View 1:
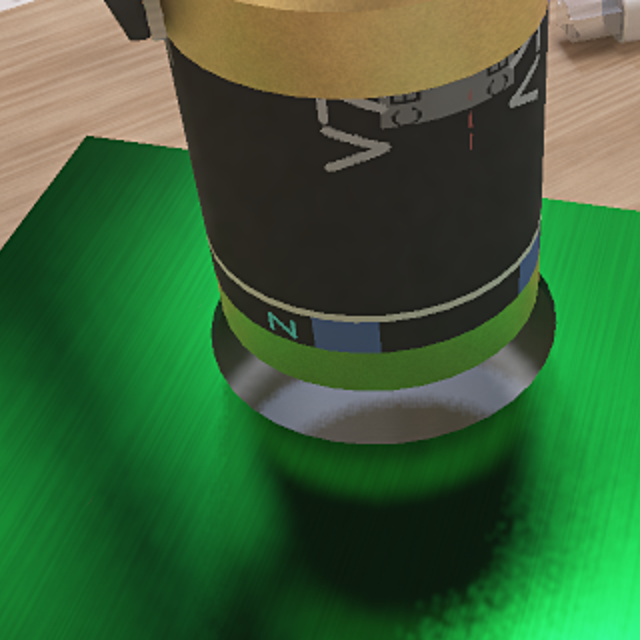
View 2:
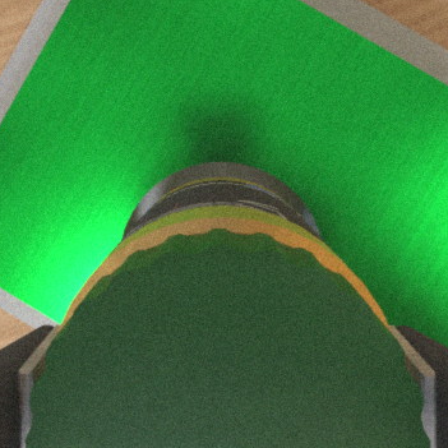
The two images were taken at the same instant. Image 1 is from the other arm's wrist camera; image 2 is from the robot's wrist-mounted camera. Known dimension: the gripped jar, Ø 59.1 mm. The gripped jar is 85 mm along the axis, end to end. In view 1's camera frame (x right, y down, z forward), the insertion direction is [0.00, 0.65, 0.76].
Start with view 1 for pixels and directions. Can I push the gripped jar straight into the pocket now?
Yes. It's lined up and straight, so push it straight in.
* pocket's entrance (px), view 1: [384, 317]
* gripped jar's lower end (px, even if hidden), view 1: [381, 287]
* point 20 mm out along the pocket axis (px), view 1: [377, 234]
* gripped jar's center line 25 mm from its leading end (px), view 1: [371, 176]
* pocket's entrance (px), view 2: [221, 265]
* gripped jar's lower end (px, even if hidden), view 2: [221, 272]
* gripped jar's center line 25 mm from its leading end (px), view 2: [221, 300]
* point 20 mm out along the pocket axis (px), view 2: [221, 284]
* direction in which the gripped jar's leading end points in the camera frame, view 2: [0.05, -0.03, 1.00]
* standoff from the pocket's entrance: 7.1 mm
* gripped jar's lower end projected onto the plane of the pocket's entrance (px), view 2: [221, 266]
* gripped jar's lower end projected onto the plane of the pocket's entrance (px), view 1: [383, 315]
